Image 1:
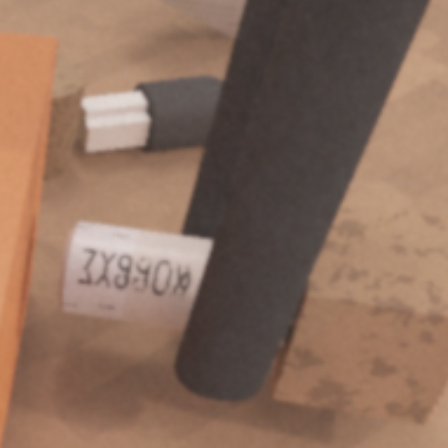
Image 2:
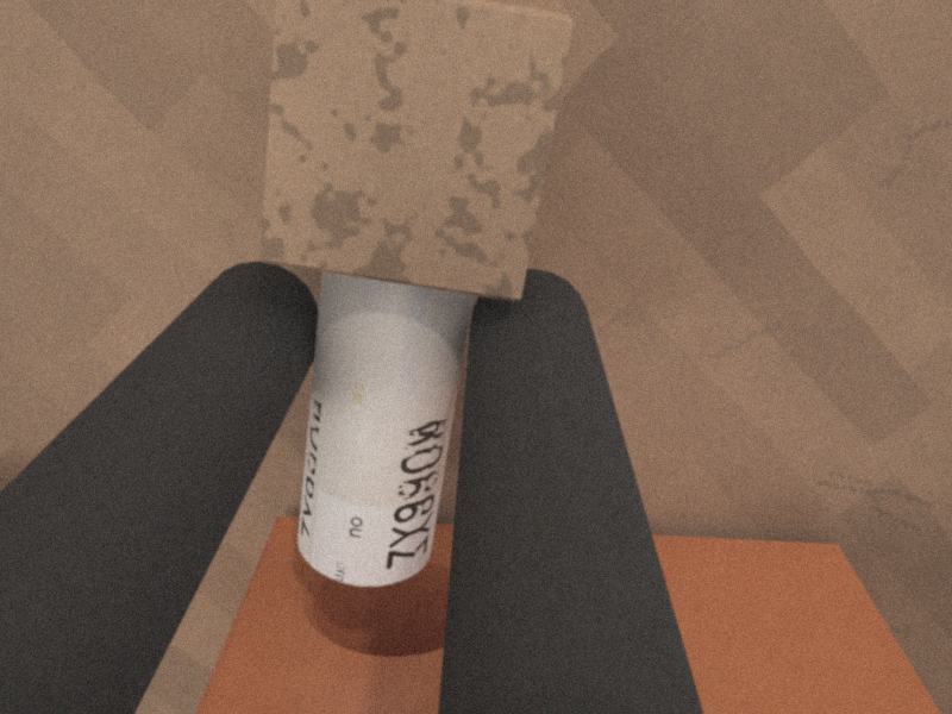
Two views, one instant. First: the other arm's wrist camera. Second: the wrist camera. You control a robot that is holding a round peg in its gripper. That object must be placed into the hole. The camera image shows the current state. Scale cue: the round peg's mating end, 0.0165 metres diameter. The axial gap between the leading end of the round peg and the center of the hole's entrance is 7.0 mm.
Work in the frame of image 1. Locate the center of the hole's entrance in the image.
(26, 277)
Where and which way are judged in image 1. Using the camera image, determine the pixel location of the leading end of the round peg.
(66, 266)
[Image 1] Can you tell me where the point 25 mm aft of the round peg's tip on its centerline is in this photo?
(202, 286)
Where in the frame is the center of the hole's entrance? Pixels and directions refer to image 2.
(395, 596)
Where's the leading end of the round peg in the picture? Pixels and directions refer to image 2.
(364, 550)
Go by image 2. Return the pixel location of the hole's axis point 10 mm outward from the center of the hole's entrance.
(396, 528)
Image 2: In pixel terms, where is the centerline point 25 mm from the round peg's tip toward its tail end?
(386, 372)
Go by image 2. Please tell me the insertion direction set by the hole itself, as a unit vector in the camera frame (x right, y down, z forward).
[-0.04, 0.93, 0.37]
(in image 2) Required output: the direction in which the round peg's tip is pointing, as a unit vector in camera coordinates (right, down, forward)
[-0.15, 0.89, 0.42]
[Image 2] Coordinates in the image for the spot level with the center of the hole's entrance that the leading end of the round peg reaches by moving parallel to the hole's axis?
(364, 596)
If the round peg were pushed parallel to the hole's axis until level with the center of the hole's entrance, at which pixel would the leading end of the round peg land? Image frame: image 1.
(29, 261)
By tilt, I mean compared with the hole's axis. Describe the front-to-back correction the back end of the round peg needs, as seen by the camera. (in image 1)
Leaning away from the camera
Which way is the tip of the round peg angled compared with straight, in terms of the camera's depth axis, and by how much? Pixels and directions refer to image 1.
Away from the camera, 7°
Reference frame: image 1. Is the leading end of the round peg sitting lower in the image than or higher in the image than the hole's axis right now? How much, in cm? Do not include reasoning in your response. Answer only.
0.30 cm higher
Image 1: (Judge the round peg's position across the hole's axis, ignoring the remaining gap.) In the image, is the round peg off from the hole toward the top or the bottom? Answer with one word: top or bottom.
top
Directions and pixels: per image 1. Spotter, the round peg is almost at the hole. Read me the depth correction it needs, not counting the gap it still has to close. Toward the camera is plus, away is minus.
+2.7 mm
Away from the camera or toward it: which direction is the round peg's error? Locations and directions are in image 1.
Away from the camera.
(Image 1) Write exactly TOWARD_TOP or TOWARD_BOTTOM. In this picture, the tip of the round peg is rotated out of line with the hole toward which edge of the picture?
TOWARD_TOP
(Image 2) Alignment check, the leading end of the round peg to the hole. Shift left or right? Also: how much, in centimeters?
0.40 cm right
